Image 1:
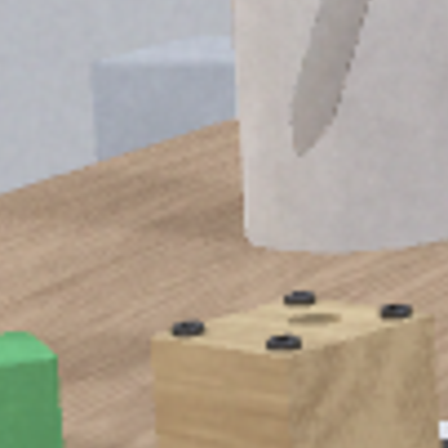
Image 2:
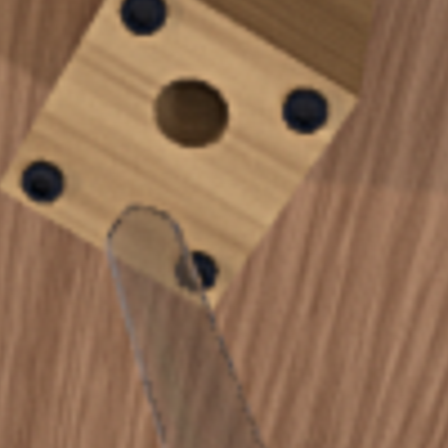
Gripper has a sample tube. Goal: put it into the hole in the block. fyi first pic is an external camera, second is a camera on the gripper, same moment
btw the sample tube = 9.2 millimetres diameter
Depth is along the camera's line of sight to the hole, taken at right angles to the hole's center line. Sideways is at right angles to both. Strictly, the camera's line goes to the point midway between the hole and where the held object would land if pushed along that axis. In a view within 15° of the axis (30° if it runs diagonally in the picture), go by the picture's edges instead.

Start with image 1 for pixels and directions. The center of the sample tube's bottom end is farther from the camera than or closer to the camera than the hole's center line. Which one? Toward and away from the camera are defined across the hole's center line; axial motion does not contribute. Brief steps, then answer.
Image 1: leading end at x=299, y=153, hole at x=313, y=319
Image 2: leading end at x=134, y=211, hole at x=191, y=113
Let g be the gap along the axis, d the offset away from image 1's camera, and s the offset to the right in image 1
s ≈ -0.8 mm
In image 1 it looks 33.3 mm out along the axis: 0.98 g + 0.21 d = 33.3
In image 2 it looks 13.7 mm out along the axis: 0.45 g - 0.73 d - 0.51 s = 13.7
Solving: g = 33.5 mm, d = 2.4 mm
Final answer: farther
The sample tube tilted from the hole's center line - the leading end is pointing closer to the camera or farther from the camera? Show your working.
If it were straight, the sample tube would be seen about 82° from end-on
It's seen about 78° from end-on
Its back end leans 82 - 78 = 4° closer to the camera, so its leading end points farther from the camera
Final answer: farther
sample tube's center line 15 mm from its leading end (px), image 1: x=320, y=82
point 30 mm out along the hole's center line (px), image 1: x=304, y=172
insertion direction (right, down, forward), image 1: [0.06, 0.99, 0.13]
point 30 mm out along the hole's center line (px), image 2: x=151, y=213
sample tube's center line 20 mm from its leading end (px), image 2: x=160, y=293
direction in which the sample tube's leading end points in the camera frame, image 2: [-0.37, -0.37, 0.85]
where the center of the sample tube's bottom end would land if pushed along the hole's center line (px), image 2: x=181, y=99
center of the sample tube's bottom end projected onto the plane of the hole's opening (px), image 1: x=309, y=317
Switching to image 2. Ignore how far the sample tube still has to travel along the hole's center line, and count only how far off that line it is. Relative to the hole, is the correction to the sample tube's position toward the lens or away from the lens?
Away from the lens
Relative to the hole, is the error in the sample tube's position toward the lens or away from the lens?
Toward the lens
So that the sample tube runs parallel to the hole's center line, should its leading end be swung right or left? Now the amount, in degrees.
18° right
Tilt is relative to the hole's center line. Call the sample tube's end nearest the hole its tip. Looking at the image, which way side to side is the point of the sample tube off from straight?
Left
